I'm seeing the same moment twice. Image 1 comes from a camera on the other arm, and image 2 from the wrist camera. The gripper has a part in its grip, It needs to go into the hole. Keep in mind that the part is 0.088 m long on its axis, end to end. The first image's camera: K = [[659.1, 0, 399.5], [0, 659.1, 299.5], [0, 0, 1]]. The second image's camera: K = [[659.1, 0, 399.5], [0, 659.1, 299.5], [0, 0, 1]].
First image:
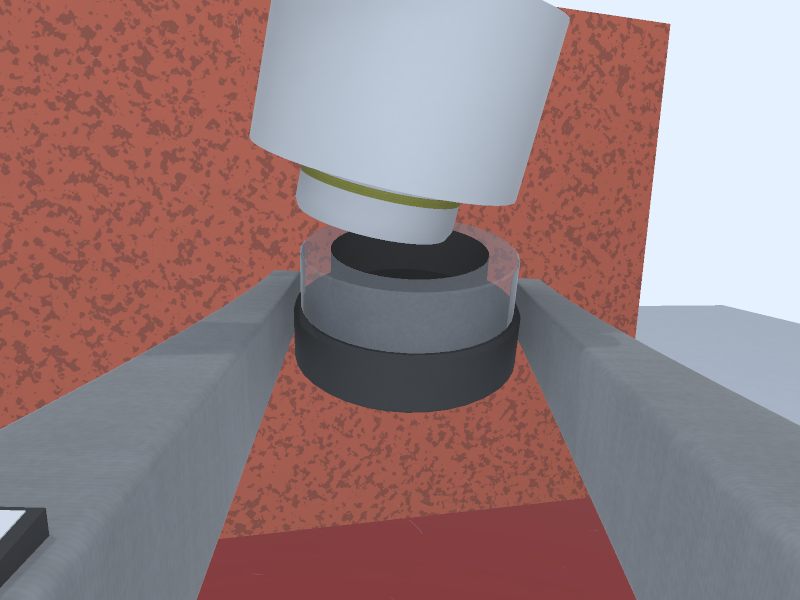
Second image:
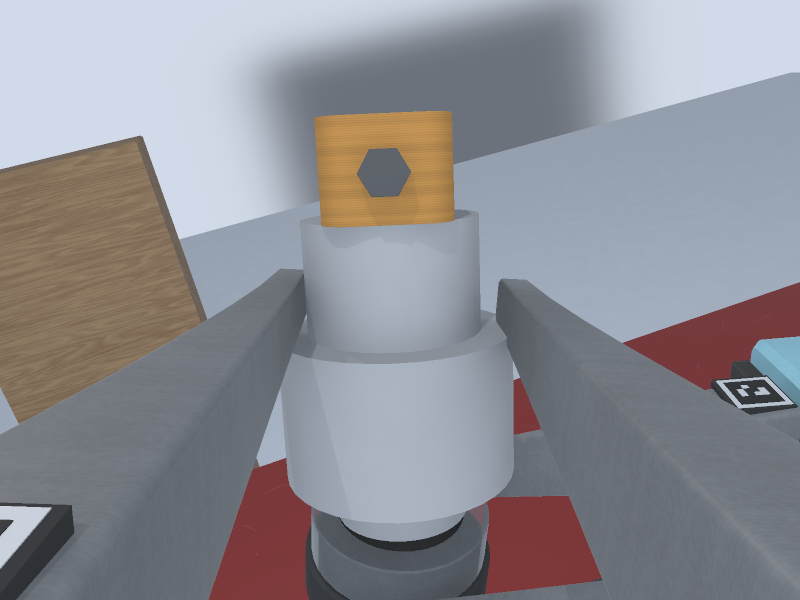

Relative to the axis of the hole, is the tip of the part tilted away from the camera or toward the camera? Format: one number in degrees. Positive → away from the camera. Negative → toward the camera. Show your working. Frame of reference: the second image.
If it were straight, the part would be seen about 50° from end-on
It's seen about 61° from end-on
Its tail end leans 61 - 50 = 11° away from the camera, so its tip points toward the camera
=> -11

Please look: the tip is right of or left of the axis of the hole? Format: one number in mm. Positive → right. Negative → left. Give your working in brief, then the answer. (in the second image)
Tip at (402, 505), hole at (400, 503)
Gap along the axis ≈ 6.0 mm
Pushed straight in, it lands at (401, 525)
Its miss has a component of 2.1 px right
Scale that way ≈ 4.11 px/mm
Offset = 2.1 / 4.11 = 0.5 mm
=> +0.5

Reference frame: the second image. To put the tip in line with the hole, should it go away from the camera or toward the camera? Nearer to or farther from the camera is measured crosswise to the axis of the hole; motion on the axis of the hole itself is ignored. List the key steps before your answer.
The second image: tip at (402, 505), hole at (400, 503)
The first image: tip at (373, 219), hole at (410, 248)
Let g be the gap along the axis, d the offset away from the second image's camera, and s the offset to the right in the second image
s ≈ 0.5 mm
In the second image it looks -0.3 mm out along the axis: 0.76 g + 0.65 d = -0.3
In the first image it looks -7.6 mm across the axis (right is positive): 1.0 d = -7.6
Solving: g = 6.1 mm, d = -7.6 mm
=> away

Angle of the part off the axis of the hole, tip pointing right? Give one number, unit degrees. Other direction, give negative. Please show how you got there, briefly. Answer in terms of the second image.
Tip at (402, 505)
50 mm back along its center line: (393, 297)
If it were straight, that would be at (415, 311)
The difference has a component of 23.8 px left
At about 4.72 px/mm, that's 23.8 / 4.72 = 5.0 mm
Its tail end leans asin(5.0 / 50) = 6° that way, so its tip points right
=> +6
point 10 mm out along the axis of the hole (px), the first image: (412, 200)
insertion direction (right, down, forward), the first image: [-0.04, 0.91, 0.42]
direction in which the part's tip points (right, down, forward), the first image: [-0.23, 0.92, 0.32]
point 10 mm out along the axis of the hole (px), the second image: (402, 471)
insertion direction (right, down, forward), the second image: [-0.05, 0.92, 0.39]
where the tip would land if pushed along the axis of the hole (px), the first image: (372, 247)

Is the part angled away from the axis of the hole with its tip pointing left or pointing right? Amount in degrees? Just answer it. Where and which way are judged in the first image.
left, 11°

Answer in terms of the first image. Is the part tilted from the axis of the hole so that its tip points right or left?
left
